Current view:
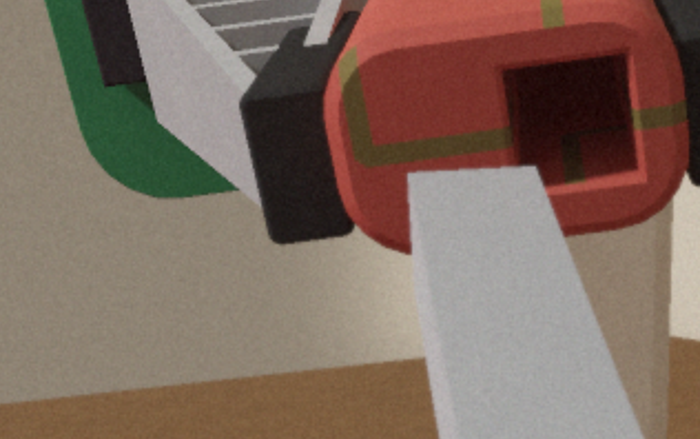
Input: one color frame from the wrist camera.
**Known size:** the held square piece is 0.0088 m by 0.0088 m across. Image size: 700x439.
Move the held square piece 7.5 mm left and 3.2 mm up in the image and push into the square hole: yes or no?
No. That move goes the wrong way. Tilt the held square piece's tail end 7° left and 5° up in the image, pivoting on its tip. Turn it 7° counterclockwise, as seen from its tail end. Move the held square piece 7.5 mm right and 3.2 mm up in the image. Then slide it straight in.
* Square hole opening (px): (571,124)
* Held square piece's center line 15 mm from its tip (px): (498,318)
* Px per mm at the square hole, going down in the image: 12.6
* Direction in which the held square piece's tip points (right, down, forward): [-0.17, -0.50, 0.85]
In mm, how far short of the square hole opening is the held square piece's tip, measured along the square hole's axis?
Hard to tell when looking along the axis: roughly 9 to 23 mm. A look from the side would help.
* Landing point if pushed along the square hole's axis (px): (478,166)
